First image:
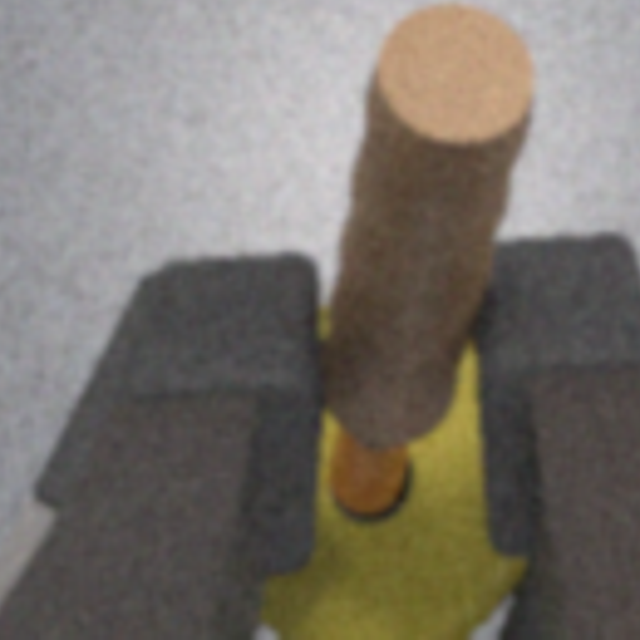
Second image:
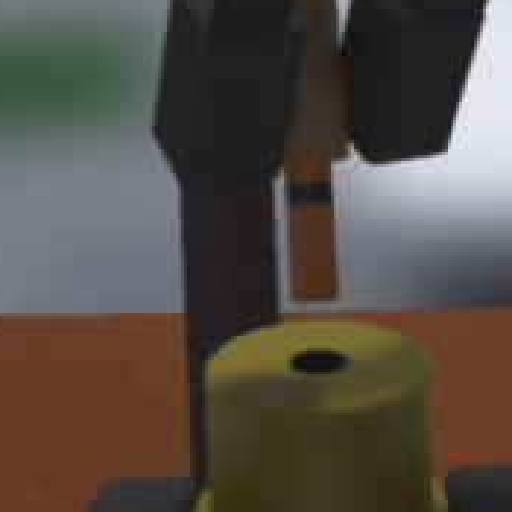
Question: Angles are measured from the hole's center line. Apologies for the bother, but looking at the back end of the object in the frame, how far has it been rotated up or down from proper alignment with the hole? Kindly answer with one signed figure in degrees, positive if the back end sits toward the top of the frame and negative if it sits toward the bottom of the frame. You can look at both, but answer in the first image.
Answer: +24°
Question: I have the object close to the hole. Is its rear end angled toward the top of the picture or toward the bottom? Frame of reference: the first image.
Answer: Top
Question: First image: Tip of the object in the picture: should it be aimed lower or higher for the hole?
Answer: higher
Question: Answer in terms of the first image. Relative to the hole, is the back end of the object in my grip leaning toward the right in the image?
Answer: Yes
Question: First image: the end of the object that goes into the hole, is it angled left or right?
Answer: left
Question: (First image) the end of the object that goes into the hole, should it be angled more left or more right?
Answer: right
